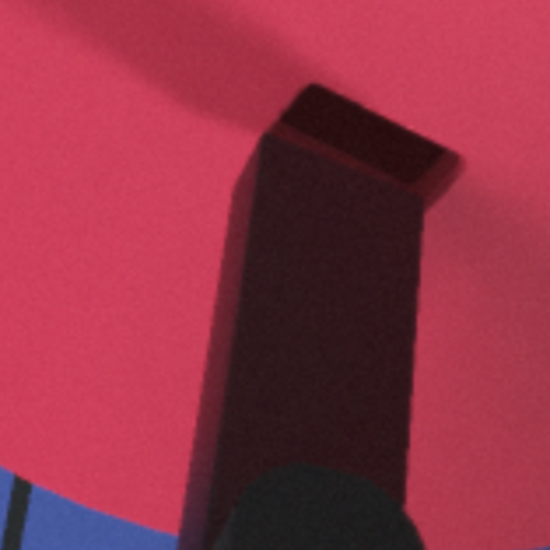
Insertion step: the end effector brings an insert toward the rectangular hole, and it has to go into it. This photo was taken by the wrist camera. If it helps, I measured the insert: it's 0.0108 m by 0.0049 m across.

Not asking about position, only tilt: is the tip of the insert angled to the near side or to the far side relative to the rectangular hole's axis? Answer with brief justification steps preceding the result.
If it were straight, the insert would be seen about 44° from end-on
It's seen about 37° from end-on
Its rear end leans 44 - 37 = 7° to the near side, so its tip points to the far side
Answer: far side

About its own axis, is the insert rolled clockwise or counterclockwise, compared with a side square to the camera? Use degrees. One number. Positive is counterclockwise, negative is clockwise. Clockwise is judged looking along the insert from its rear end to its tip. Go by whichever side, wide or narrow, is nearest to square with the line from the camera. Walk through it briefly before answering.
Across its tip, its midline runs from x=247, y=157 to x=408, y=224
Square to the camera, that would run from x=240, y=181 to x=417, y=201
So it's rolled about 20° clockwise
Answer: -20

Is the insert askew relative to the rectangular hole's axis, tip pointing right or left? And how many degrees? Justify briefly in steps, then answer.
Tip at x=329, y=191
20 mm back along its center line: x=304, y=417
If it were straight, that would be at x=328, y=446
The difference has a component of 23.6 px left
At about 18.19 px/mm, that's 23.6 / 18.19 = 1.3 mm
Its rear end leans asin(1.3 / 20) = 4° that way, so its tip points right
Answer: right, 4 deg

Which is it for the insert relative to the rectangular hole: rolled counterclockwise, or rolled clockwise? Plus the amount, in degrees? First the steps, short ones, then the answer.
Across its tip, its midline runs from x=247, y=157 to x=408, y=224
Matched to the rectangular hole, that would run from x=253, y=148 to x=402, y=233
So it's rolled about 8° counterclockwise
Answer: counterclockwise, 8 deg

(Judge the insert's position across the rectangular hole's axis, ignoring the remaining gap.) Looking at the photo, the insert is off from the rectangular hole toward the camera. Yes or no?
Yes

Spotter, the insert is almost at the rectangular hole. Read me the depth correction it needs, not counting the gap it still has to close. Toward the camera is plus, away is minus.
-1.2 mm
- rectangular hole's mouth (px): x=364, y=153
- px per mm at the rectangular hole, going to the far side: 12.1
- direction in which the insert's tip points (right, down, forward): [0.08, -0.75, 0.66]
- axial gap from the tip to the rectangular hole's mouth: 4.6 mm
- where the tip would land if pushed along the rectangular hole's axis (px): x=329, y=139
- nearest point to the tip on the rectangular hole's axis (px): x=364, y=205
